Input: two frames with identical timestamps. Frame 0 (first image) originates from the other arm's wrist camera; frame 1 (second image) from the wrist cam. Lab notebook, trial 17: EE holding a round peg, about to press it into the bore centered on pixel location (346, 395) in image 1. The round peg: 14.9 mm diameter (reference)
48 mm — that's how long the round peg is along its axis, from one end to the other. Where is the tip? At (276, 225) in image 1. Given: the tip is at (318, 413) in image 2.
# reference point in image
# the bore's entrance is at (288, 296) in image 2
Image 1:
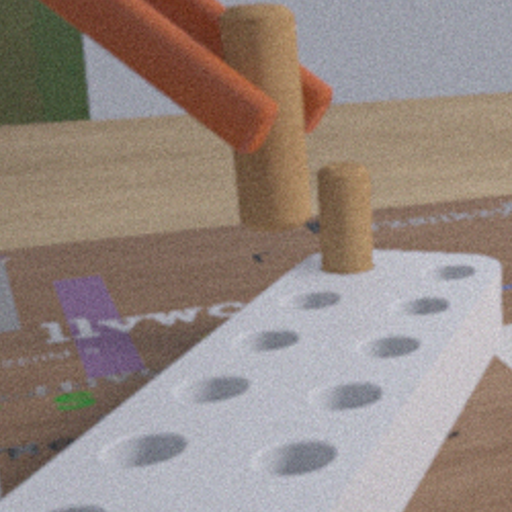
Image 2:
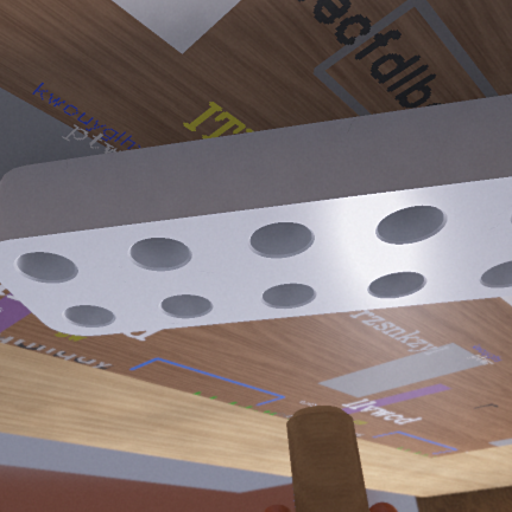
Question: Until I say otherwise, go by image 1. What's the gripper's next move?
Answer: Move the round peg 13 mm right and 9 mm toward the camera. Then push it straight in.
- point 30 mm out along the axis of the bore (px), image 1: (340, 267)
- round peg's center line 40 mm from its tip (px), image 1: (259, 42)
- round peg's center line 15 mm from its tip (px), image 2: (328, 484)
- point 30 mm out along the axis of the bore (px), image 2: (300, 399)
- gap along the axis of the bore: 38 mm
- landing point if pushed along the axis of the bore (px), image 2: (298, 270)
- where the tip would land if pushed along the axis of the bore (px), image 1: (285, 385)
